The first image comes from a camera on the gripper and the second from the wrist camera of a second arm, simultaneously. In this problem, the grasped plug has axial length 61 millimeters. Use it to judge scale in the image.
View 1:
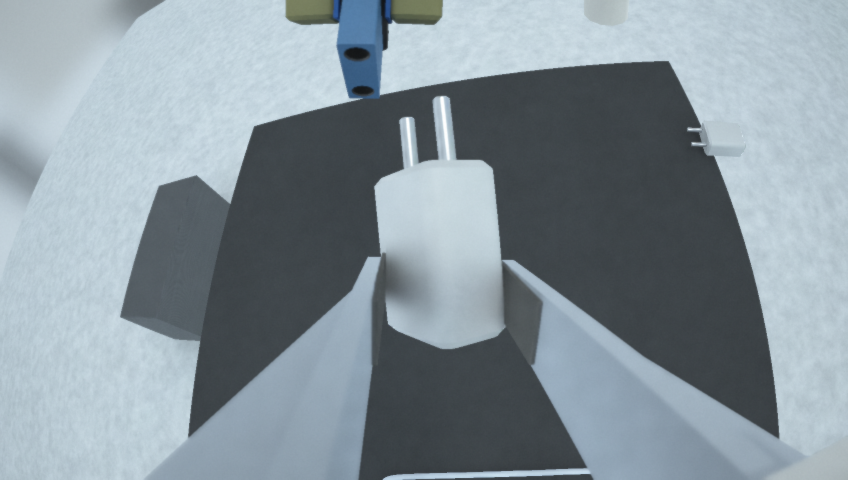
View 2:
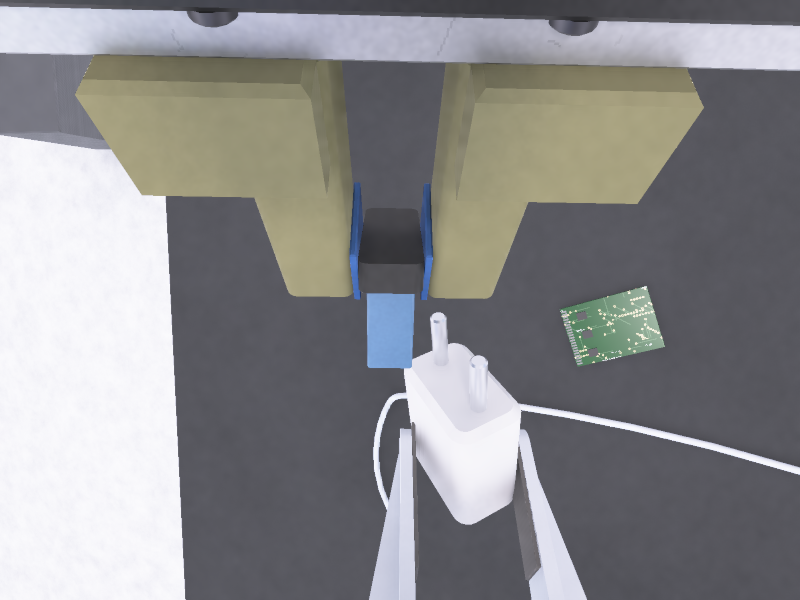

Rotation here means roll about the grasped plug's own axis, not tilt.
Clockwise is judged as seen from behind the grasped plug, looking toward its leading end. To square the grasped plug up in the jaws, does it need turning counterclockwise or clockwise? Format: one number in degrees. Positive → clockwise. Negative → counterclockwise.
-26
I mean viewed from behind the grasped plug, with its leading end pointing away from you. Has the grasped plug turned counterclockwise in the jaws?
no
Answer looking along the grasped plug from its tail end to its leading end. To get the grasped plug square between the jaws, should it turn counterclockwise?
yes
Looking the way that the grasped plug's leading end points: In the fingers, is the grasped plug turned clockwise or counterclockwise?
clockwise
